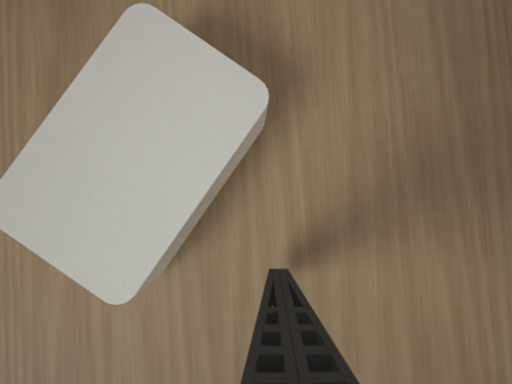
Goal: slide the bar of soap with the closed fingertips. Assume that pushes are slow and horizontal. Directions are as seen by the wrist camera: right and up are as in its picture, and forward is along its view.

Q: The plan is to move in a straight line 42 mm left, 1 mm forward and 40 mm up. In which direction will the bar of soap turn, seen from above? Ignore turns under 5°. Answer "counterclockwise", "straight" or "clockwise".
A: straight
